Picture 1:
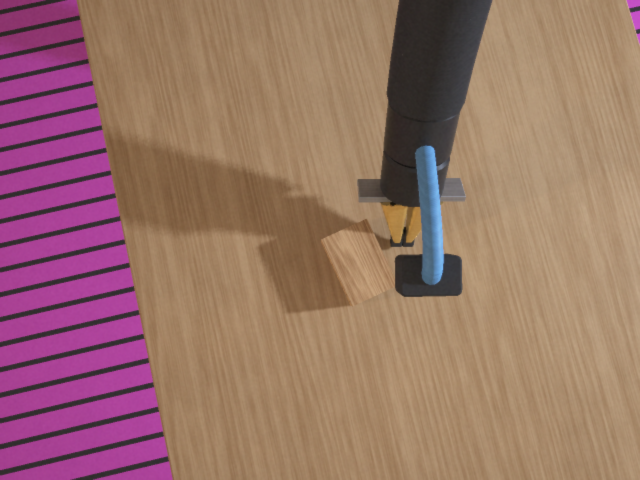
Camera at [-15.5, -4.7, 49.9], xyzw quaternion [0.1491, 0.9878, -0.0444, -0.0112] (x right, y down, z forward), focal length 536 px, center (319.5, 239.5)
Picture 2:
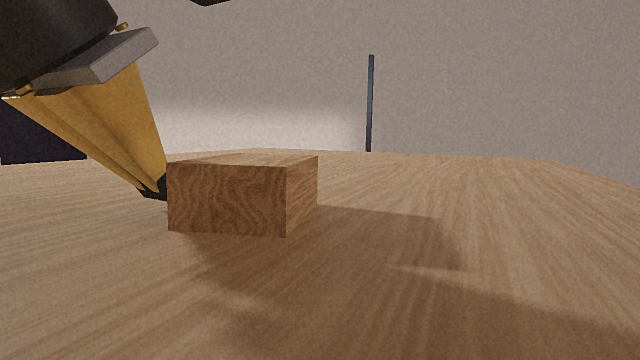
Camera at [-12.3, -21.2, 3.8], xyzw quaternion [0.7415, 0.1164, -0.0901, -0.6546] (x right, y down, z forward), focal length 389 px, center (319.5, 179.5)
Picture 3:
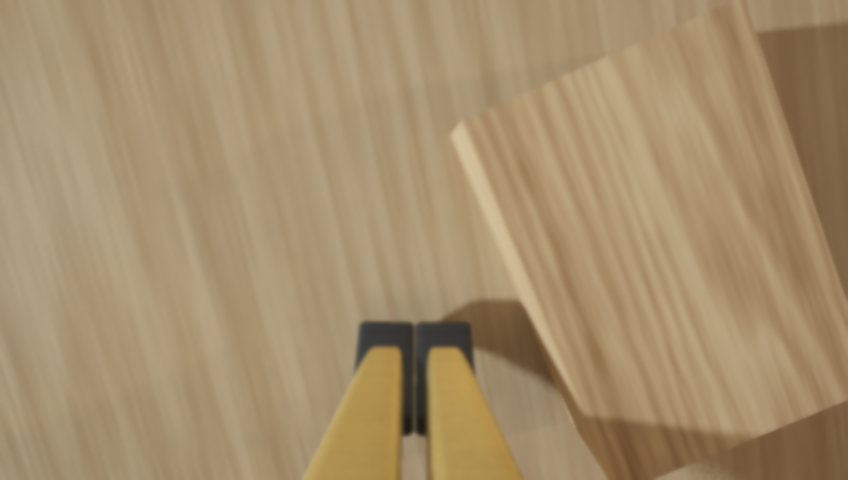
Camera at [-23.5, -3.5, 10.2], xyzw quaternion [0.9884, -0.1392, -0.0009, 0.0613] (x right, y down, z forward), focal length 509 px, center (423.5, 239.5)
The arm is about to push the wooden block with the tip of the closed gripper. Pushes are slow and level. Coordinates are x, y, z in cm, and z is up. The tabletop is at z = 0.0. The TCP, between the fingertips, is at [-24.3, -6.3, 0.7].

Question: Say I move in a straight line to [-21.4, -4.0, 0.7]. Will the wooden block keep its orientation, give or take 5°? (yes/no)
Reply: no

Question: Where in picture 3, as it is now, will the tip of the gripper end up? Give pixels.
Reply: [527, 172]

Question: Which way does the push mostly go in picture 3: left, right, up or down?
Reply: up
